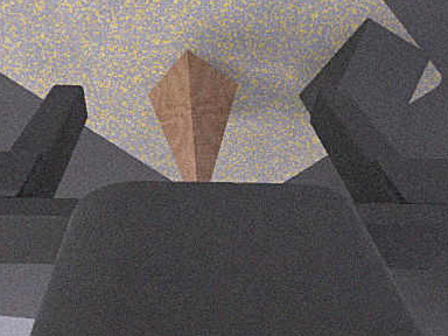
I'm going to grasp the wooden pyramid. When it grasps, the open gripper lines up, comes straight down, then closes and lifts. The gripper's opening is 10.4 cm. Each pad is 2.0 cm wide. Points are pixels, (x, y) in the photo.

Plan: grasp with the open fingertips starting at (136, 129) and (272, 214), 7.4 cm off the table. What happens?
It's held firmly, and lifts cleanly.
